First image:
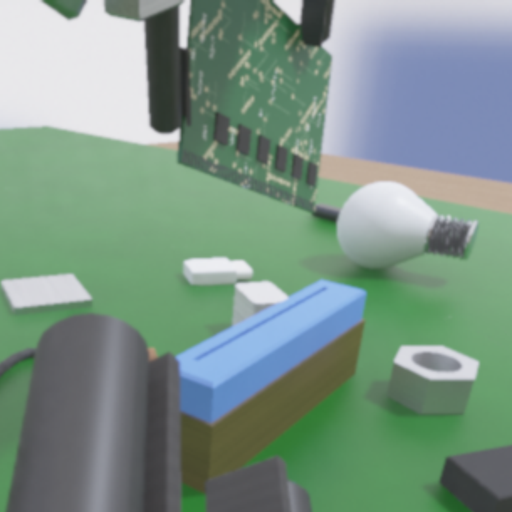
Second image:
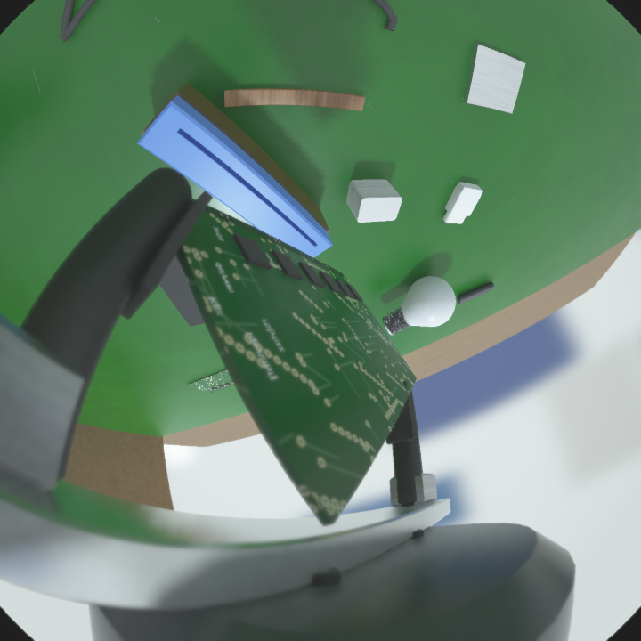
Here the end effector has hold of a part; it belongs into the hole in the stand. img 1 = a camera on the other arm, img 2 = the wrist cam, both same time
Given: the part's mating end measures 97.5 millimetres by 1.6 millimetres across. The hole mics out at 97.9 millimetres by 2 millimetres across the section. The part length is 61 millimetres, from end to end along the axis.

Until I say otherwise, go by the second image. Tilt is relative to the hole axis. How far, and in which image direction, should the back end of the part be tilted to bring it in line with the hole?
17° to the left
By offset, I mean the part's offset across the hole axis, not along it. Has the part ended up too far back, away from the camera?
No
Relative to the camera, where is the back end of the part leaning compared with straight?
Away from the camera
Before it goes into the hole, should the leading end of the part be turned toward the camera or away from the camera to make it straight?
away
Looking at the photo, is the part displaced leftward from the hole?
No
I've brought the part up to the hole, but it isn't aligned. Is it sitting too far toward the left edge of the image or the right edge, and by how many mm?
The right edge, 7 mm
